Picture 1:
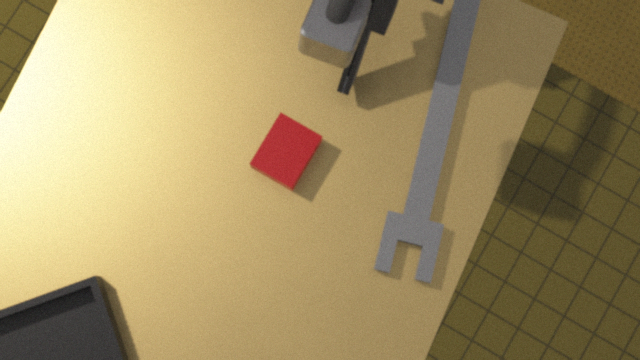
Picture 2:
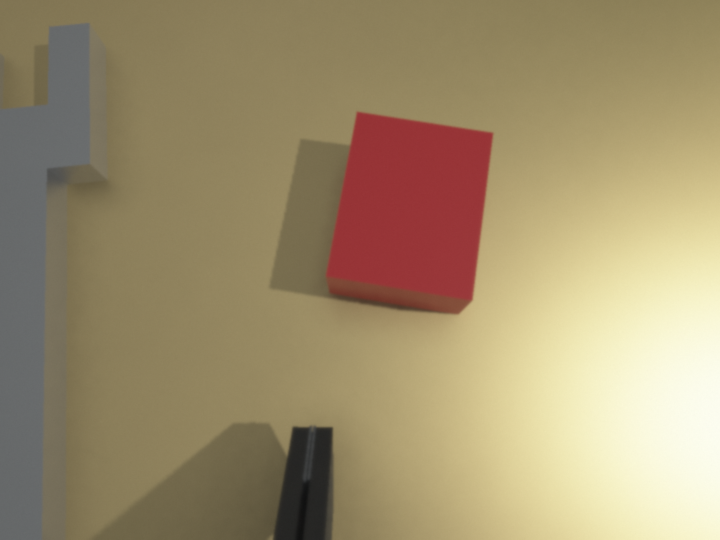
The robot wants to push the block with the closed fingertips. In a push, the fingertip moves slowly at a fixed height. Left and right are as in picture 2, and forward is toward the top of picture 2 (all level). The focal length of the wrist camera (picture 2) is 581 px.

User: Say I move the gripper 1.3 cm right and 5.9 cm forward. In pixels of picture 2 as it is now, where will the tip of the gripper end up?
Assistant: (368, 224)

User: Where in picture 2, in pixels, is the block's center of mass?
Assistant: (408, 215)

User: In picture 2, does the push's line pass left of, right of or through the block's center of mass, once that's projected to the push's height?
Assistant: Left of it

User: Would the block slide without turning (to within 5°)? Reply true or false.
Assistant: false

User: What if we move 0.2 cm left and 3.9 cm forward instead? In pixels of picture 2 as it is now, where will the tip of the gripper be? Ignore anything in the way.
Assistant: (310, 300)
